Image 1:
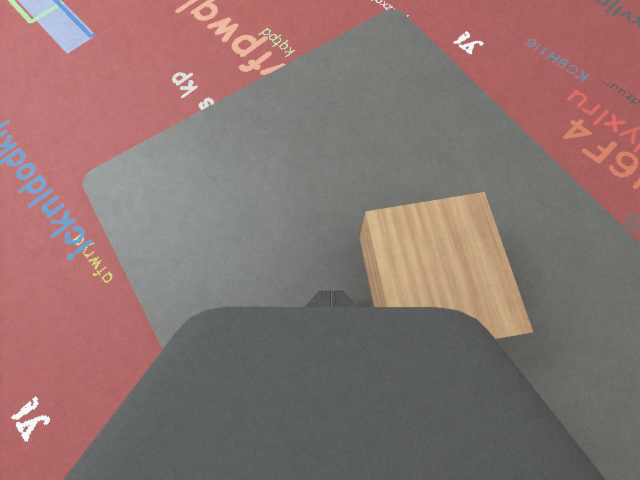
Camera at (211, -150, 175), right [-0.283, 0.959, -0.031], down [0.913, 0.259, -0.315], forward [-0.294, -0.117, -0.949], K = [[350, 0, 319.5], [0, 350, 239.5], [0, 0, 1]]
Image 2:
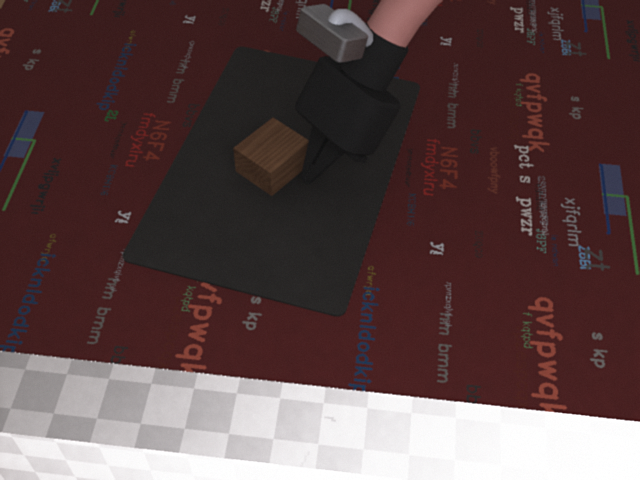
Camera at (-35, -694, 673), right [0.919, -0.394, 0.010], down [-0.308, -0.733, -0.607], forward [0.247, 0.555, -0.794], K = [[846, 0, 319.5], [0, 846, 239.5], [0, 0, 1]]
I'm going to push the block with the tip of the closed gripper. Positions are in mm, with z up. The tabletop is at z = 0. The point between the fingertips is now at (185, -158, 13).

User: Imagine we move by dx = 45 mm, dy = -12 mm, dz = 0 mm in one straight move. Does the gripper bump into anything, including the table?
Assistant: No

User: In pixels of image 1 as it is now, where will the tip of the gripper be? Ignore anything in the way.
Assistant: (275, 386)

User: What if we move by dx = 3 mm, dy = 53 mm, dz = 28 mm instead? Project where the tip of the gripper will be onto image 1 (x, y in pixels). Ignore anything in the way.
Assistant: (467, 329)
